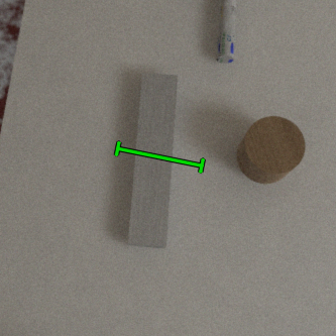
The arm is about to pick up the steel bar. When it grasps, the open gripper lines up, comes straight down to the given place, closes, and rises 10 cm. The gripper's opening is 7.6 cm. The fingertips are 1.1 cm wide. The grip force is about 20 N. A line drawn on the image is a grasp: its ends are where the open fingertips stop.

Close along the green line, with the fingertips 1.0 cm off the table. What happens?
It's held firmly, and lifts cleanly.
